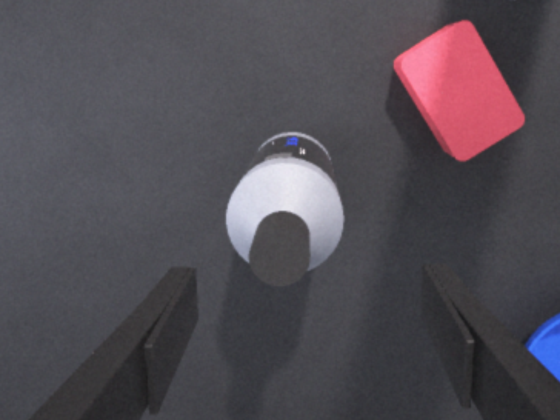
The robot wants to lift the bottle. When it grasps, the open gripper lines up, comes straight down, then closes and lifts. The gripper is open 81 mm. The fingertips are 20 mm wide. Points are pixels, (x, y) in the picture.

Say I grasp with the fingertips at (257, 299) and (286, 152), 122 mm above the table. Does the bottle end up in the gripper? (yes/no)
yes
